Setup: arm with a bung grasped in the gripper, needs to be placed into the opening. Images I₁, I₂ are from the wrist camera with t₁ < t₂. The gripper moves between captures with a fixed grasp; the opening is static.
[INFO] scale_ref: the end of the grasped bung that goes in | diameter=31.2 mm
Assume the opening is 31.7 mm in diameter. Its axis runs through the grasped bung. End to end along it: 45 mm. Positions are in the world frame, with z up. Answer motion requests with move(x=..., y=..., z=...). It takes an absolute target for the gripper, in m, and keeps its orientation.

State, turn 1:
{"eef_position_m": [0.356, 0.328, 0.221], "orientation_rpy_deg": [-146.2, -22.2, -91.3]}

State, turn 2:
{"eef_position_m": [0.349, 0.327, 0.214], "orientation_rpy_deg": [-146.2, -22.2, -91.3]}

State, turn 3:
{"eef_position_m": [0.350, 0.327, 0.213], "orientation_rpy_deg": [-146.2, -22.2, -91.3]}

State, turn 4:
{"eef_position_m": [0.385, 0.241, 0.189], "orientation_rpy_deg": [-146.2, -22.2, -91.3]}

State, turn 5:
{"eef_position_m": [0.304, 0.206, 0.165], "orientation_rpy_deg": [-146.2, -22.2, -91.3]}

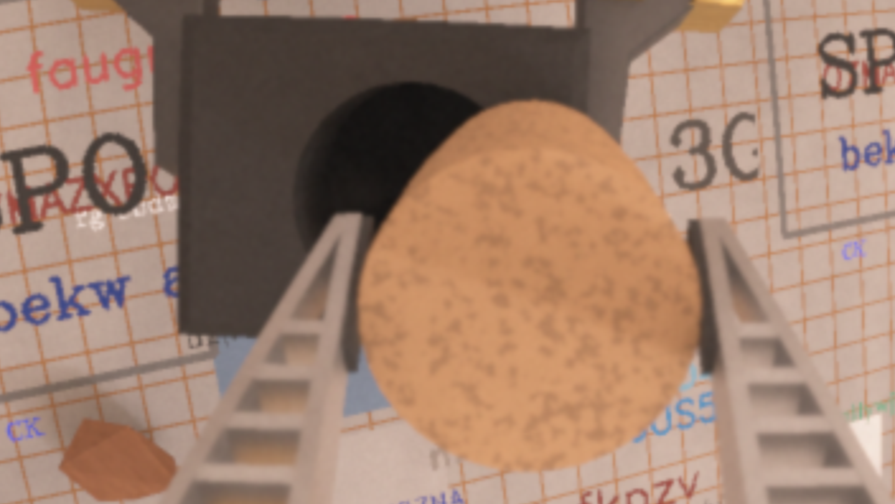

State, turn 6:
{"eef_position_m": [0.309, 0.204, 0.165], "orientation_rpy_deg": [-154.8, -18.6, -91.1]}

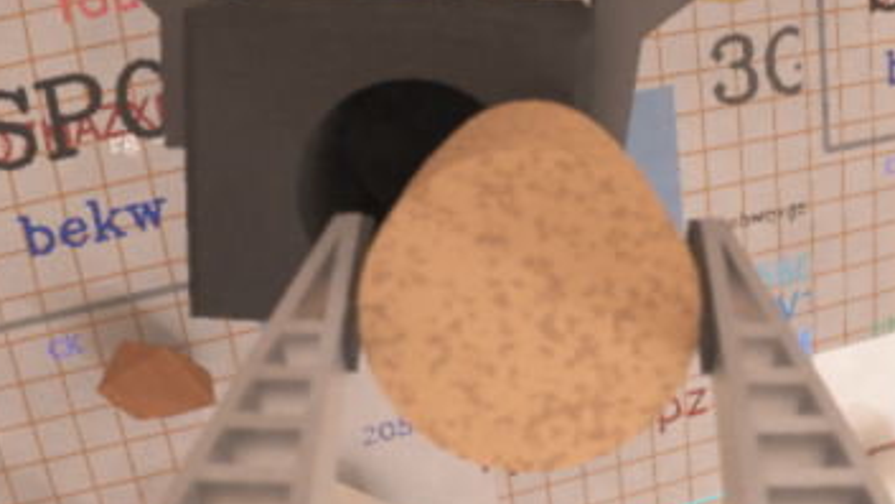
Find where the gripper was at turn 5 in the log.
[0.304, 0.206, 0.165]
